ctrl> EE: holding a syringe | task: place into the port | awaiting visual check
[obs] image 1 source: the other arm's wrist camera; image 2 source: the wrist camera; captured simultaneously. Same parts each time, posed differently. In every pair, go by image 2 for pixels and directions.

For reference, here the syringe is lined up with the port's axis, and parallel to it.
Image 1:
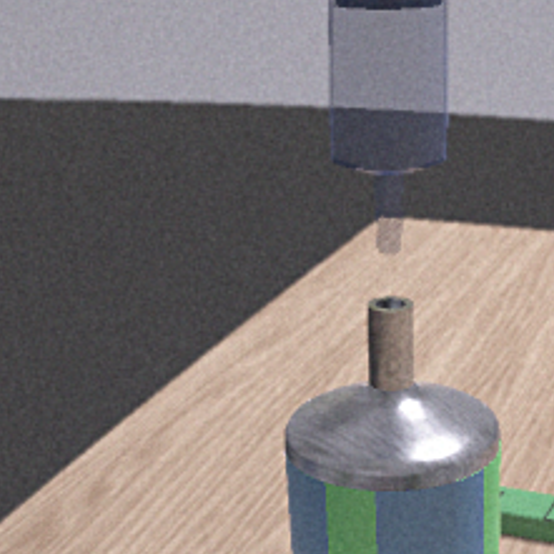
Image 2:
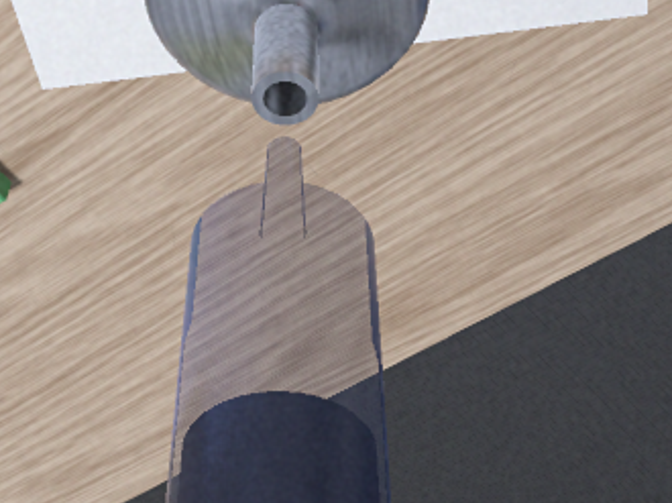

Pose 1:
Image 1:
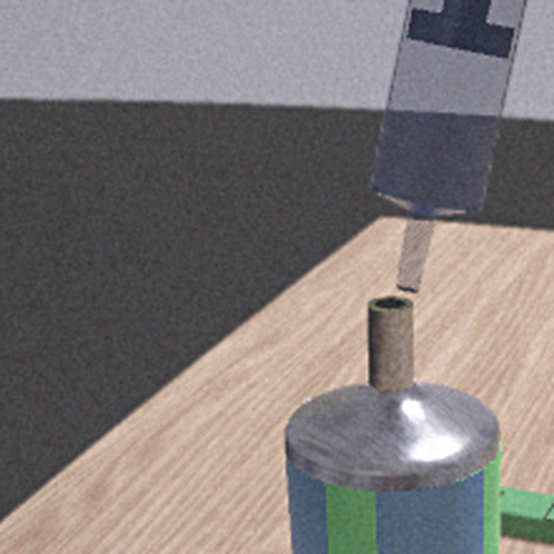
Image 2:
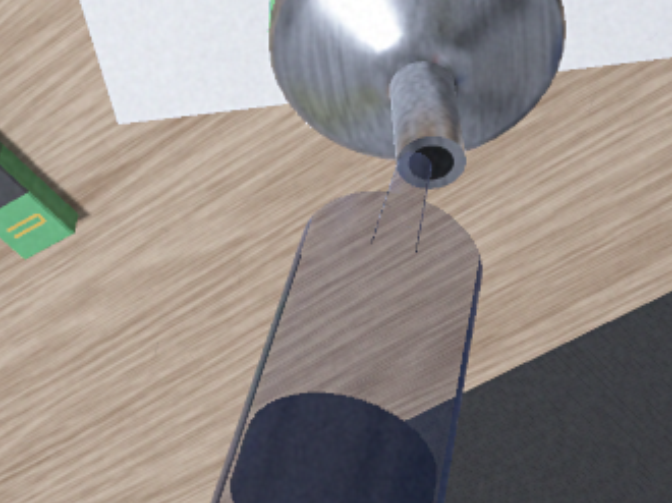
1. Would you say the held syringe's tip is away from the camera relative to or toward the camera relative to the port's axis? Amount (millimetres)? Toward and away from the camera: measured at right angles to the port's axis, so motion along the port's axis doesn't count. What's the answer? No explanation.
2.6 mm toward
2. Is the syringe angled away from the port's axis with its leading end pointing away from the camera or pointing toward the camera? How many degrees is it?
3 degrees away
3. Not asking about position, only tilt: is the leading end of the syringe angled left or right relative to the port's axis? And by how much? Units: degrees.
13 degrees right
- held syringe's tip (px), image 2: (414, 165)
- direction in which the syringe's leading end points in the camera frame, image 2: [0.23, -0.59, 0.78]
